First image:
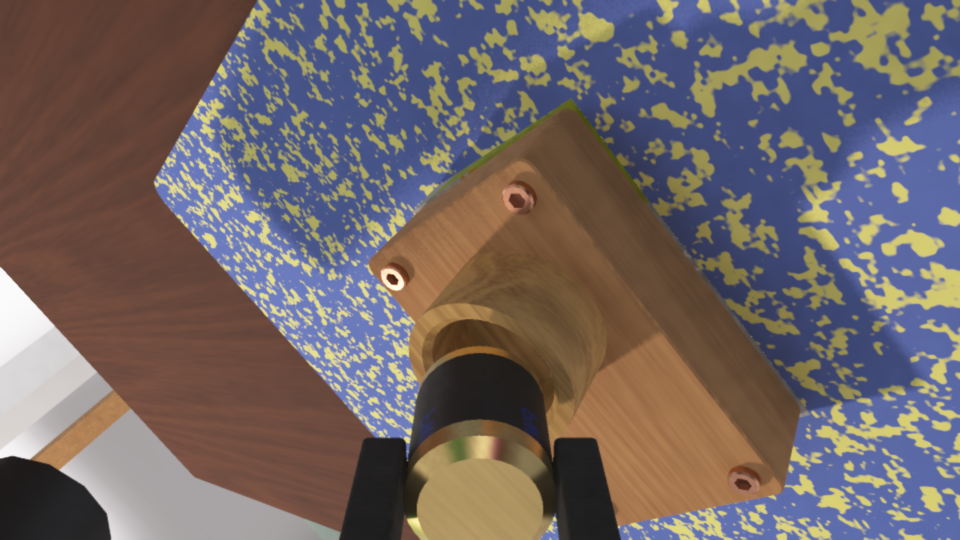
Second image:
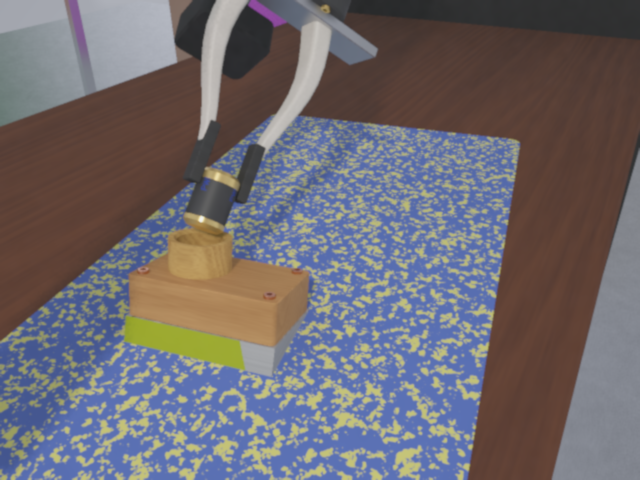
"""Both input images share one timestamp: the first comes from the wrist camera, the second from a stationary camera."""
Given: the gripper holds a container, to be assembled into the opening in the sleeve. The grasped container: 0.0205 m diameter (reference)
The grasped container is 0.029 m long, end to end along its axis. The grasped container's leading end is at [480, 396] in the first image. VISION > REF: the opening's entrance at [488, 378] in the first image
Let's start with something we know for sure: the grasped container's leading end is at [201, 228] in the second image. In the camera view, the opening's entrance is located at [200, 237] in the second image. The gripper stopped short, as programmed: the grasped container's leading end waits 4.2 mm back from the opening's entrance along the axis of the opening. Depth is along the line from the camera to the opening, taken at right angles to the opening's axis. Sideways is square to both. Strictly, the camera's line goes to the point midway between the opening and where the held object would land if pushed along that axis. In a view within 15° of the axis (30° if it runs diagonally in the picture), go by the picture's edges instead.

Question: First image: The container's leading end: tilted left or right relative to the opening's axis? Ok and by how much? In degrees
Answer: 17° left

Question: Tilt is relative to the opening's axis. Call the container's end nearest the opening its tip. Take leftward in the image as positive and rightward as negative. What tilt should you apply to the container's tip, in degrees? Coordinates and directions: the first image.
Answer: -17°

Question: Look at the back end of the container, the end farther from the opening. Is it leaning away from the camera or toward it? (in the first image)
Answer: Toward it

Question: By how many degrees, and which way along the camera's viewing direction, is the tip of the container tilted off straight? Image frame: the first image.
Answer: 25° away from the camera
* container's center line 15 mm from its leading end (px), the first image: [480, 449]
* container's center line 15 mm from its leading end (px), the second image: [212, 199]
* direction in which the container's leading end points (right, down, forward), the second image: [-0.31, 0.94, -0.15]
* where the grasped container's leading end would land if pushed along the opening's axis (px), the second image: [201, 236]
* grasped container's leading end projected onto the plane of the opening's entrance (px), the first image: [490, 379]

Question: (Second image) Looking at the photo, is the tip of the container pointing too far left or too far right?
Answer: It's pointing too far left.
